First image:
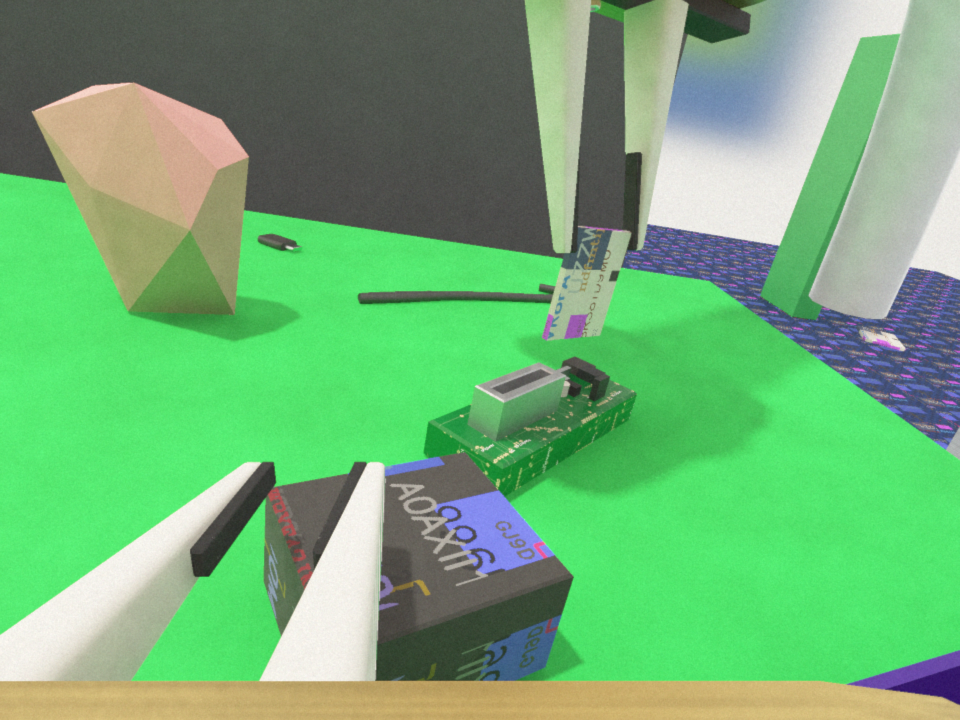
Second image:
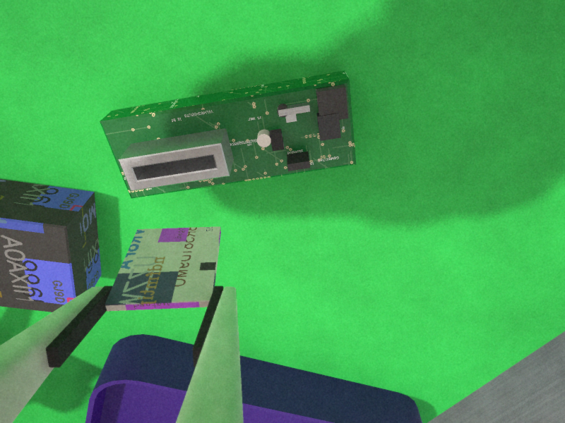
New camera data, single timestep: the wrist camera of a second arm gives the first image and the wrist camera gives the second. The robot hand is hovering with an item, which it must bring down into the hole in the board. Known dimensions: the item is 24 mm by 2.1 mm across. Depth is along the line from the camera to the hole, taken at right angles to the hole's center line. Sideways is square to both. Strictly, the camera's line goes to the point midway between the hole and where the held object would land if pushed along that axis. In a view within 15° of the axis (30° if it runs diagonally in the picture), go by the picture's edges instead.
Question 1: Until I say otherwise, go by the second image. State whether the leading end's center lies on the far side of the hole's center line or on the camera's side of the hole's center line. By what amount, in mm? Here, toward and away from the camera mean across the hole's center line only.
Far side, 7.9 mm
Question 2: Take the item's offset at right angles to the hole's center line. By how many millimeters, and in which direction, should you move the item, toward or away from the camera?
7.9 mm toward the camera
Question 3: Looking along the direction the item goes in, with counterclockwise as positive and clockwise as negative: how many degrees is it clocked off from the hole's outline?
-10°
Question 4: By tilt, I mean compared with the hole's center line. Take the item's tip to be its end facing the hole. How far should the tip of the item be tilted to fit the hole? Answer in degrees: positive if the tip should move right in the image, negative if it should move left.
+3°
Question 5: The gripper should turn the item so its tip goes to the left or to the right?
So the tip goes to the right.
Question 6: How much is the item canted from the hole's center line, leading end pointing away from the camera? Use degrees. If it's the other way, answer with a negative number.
2
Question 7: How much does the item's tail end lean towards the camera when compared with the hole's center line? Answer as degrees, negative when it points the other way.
2
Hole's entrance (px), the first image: (522, 379)
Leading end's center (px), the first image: (571, 337)
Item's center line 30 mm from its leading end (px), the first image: (601, 236)
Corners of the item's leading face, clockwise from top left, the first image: (541, 338), (594, 333), (599, 335), (546, 341)
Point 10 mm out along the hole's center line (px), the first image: (529, 351)
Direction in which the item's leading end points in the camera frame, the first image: [-0.21, 0.91, 0.37]
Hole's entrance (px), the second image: (174, 168)
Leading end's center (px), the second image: (179, 230)
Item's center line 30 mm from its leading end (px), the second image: (160, 300)
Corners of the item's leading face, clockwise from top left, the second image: (137, 228), (220, 226), (221, 232), (138, 234)
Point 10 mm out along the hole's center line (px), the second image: (166, 182)
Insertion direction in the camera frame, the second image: [0.00, -0.53, 0.85]
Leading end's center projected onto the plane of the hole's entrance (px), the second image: (191, 199)
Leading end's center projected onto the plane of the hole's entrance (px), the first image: (557, 393)
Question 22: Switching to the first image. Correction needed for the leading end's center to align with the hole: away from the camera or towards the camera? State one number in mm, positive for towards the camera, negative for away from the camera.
-3.8
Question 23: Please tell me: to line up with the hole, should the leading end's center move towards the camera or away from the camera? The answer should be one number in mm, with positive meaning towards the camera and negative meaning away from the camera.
-3.8
